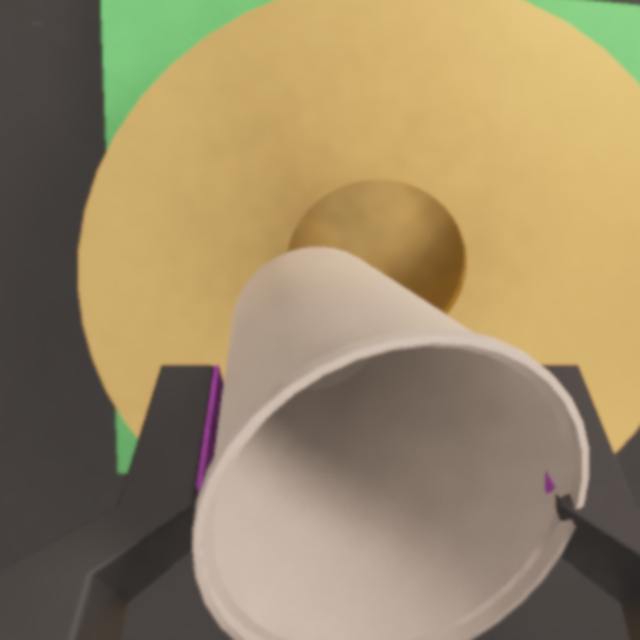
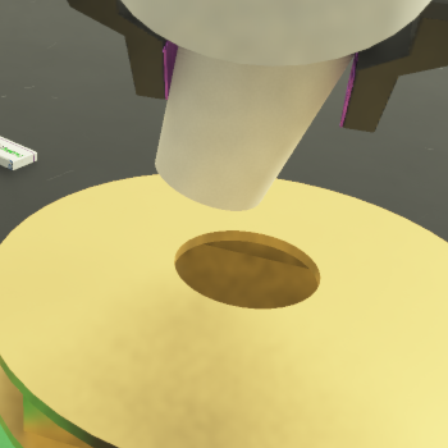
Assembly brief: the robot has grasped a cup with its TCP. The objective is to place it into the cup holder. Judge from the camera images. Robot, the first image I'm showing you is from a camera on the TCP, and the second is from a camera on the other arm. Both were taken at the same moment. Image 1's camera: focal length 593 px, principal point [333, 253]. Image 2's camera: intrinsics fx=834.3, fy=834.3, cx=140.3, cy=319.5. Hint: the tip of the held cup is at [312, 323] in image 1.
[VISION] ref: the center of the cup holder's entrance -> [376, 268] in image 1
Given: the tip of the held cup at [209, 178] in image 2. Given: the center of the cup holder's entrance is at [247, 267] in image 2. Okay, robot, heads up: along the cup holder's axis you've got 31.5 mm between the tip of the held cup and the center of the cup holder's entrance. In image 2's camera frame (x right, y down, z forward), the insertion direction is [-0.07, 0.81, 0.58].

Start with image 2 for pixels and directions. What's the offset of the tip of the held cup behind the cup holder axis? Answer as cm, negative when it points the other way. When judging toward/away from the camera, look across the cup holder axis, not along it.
0.00
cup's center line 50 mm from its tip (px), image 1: [377, 461]
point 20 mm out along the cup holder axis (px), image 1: [381, 297]
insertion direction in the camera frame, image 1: [0.00, -0.34, 0.94]
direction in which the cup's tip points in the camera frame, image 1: [-0.23, -0.32, 0.92]
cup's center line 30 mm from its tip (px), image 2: [242, 95]
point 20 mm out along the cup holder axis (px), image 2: [255, 216]
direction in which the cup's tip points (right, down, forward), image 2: [-0.29, 0.75, 0.60]
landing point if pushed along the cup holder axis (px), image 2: [198, 260]
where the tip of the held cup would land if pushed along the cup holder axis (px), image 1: [316, 273]

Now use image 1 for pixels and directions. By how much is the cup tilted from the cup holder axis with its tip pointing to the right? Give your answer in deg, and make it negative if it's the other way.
-13.4

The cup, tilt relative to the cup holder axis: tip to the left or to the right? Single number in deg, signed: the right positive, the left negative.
-13.4
